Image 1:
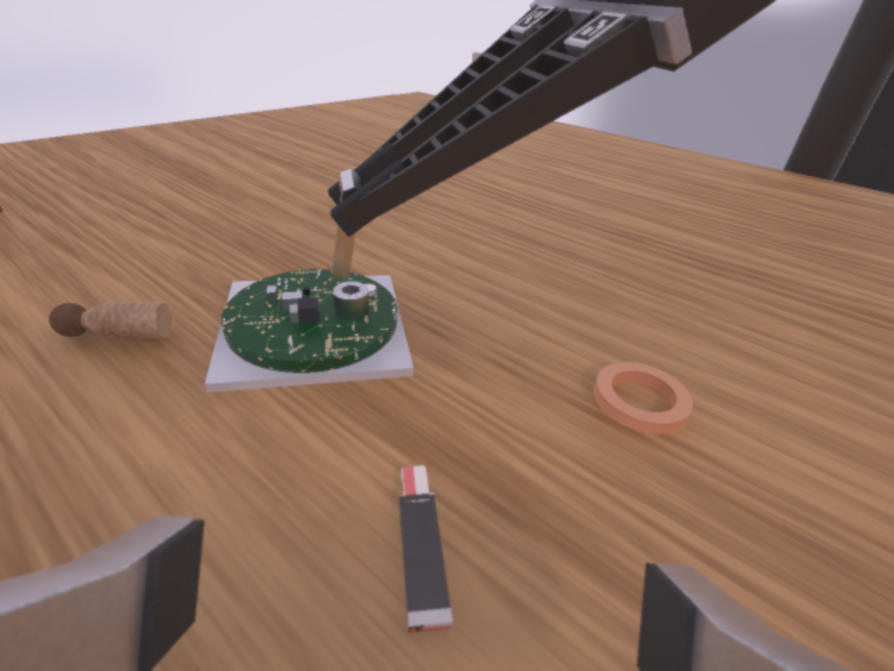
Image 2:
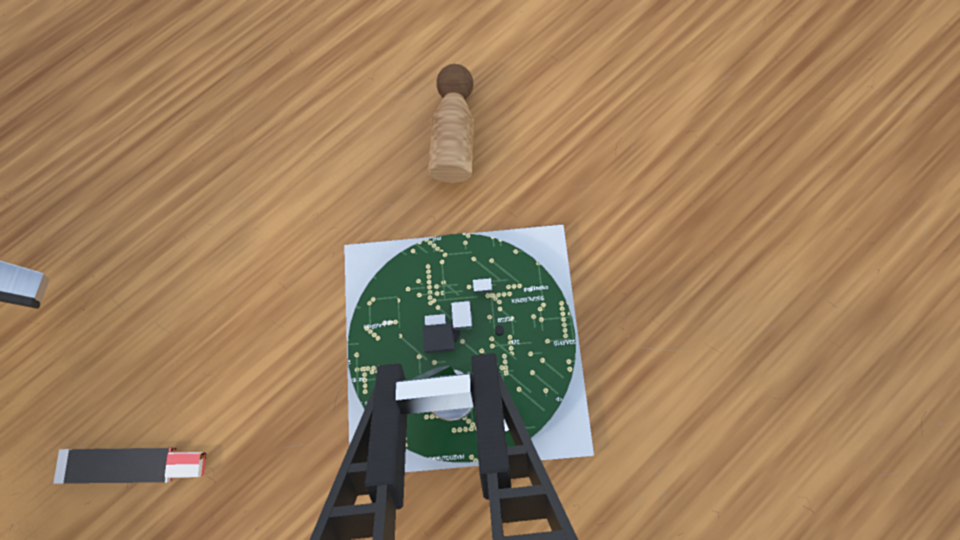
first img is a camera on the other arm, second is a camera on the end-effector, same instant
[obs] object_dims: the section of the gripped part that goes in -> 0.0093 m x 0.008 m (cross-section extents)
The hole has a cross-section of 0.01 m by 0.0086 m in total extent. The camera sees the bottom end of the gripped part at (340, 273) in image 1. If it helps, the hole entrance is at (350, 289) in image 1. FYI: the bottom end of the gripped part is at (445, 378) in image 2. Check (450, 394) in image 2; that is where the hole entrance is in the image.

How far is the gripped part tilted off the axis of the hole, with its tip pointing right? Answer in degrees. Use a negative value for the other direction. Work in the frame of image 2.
+4

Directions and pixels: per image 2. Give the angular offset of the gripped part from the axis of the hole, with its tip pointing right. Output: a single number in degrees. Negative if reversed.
+4

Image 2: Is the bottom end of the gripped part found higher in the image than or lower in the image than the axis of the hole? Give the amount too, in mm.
higher, 4.5 mm

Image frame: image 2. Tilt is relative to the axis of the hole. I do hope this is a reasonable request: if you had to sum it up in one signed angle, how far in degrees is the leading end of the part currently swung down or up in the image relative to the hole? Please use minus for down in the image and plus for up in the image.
+10°

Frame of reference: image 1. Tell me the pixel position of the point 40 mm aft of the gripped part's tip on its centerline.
(351, 193)

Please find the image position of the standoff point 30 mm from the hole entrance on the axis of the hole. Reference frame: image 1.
(347, 230)

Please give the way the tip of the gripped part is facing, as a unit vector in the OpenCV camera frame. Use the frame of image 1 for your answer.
[-0.24, 0.75, 0.61]

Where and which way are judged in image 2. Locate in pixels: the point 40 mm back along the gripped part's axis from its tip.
(418, 395)

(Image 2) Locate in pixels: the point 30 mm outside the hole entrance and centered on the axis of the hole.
(440, 389)

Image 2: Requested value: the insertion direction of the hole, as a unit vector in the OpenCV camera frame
[0.04, 0.26, 0.96]

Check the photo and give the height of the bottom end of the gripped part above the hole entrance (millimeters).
9.2 mm

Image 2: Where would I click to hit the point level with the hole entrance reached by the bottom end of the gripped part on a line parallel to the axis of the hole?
(447, 380)

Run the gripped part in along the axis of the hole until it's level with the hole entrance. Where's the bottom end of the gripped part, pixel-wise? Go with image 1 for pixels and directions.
(341, 290)

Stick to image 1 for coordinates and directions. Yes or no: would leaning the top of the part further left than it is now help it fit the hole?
yes

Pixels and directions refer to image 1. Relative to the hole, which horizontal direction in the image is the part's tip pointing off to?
Left
